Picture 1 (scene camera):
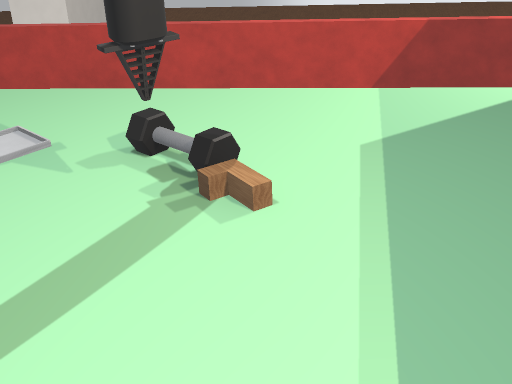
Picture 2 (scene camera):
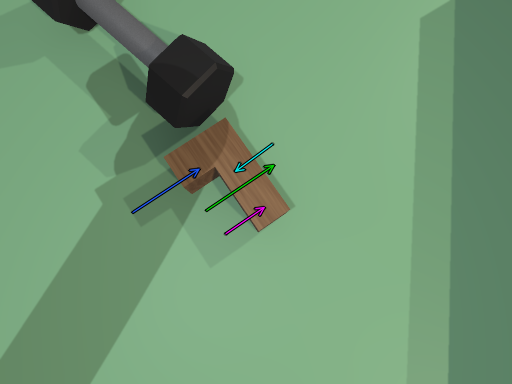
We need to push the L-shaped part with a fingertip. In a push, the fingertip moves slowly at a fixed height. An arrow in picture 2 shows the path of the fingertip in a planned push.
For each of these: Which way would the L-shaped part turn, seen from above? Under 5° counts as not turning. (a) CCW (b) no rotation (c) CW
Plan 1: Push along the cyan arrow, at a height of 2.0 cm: b
